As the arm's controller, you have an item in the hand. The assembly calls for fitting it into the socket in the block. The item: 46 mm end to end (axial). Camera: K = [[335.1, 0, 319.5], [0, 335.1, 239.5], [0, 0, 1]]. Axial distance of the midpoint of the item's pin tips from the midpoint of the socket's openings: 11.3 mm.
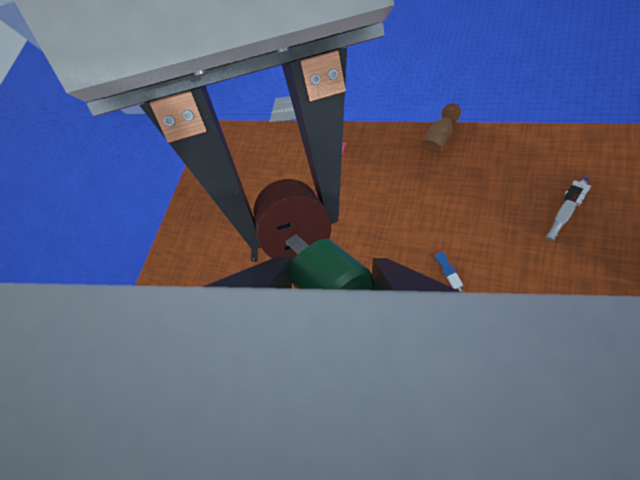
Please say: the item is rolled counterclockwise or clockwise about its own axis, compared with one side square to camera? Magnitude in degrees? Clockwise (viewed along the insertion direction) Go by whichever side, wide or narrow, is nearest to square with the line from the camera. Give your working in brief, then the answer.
Across its tip, its midline runs from (289, 251) to (300, 244)
Square to the camera, that would run from (290, 252) to (299, 242)
So it's rolled about 16° clockwise
=> 16° clockwise
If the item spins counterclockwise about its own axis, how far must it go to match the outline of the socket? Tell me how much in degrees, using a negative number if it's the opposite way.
-7
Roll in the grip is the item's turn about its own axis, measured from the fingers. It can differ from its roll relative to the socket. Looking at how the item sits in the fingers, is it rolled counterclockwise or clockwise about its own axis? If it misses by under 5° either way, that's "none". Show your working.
Across its tip, its midline runs from (289, 251) to (300, 244)
Square in the fingers, that would run from (289, 249) to (300, 245)
So it's rolled about 18° counterclockwise
=> Counterclockwise
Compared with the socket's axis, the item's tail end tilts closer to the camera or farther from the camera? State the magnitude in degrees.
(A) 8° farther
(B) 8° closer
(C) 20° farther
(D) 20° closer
A
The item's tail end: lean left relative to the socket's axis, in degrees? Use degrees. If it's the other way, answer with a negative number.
-18
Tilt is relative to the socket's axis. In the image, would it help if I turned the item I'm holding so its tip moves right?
Yes
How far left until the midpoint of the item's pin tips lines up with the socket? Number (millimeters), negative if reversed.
1.9
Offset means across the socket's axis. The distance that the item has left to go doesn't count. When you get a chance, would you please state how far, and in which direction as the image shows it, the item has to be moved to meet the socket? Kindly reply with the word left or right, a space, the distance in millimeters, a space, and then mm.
left 1.9 mm
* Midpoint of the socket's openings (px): (287, 237)
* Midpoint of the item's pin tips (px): (295, 247)
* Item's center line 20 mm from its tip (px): (316, 268)
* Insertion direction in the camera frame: [-0.24, -0.47, 0.85]
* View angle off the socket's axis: 29°
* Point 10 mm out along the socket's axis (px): (290, 246)
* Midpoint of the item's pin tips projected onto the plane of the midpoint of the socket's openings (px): (291, 236)
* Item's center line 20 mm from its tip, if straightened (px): (303, 269)
